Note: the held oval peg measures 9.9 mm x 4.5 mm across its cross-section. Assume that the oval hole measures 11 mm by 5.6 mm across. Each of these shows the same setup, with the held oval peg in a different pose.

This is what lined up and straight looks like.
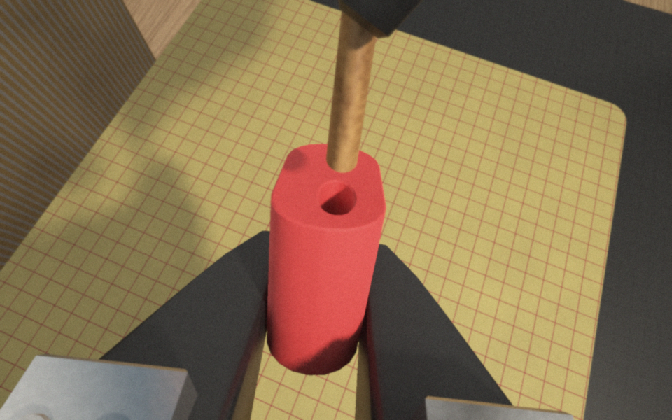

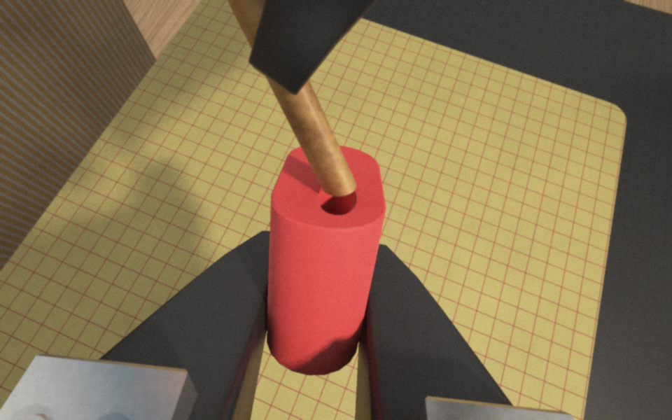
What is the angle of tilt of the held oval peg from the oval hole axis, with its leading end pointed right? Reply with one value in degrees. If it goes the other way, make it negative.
30.7

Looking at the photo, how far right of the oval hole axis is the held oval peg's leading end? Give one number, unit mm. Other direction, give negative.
0.0

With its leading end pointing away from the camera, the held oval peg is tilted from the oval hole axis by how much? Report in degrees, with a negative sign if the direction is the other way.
-1.7
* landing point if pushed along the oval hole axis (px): [336, 195]
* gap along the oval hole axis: 1.8 mm

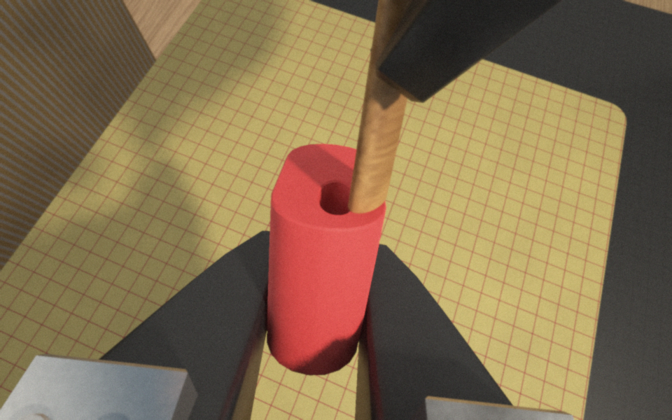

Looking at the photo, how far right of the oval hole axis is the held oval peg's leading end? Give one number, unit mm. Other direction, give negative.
4.8

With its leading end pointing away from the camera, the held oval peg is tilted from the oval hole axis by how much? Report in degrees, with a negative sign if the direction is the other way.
1.7
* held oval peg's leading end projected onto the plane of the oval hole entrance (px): [368, 200]
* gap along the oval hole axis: 0.3 mm

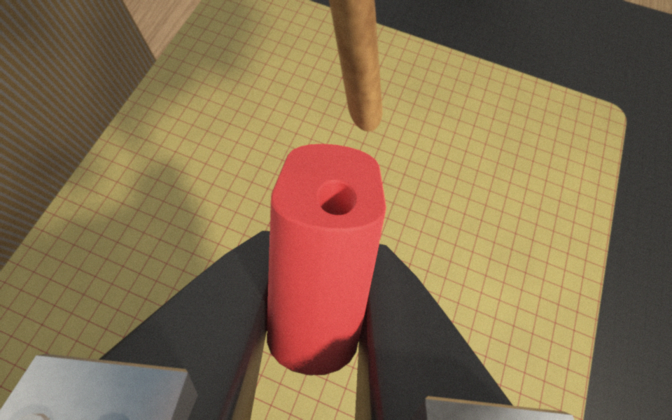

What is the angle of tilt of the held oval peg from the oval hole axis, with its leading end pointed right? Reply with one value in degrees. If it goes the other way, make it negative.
12.5

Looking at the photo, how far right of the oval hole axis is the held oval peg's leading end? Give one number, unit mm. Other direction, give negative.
2.1

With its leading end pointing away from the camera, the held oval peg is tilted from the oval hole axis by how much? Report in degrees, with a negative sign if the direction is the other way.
30.1
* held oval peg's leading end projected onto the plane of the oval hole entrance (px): [350, 195]
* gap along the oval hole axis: 13.9 mm

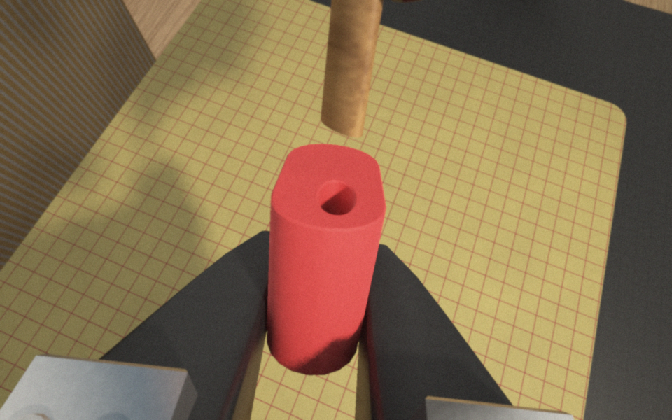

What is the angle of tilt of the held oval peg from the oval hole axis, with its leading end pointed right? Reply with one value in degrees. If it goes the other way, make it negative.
0.0

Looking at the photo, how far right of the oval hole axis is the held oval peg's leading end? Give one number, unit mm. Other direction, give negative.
-0.7

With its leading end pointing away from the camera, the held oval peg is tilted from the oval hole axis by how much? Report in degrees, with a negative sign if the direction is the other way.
0.0
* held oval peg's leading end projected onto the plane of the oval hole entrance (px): [333, 184]
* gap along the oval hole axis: 9.7 mm

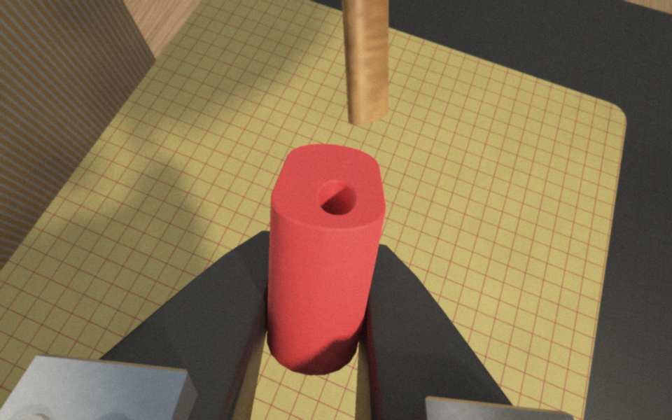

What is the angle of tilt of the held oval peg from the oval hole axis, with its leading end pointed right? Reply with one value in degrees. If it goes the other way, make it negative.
10.6

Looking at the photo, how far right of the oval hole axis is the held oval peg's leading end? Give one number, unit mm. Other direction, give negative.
2.9

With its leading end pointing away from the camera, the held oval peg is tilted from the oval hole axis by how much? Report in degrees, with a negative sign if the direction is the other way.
-1.9
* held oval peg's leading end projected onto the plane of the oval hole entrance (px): [356, 198]
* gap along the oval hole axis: 12.7 mm
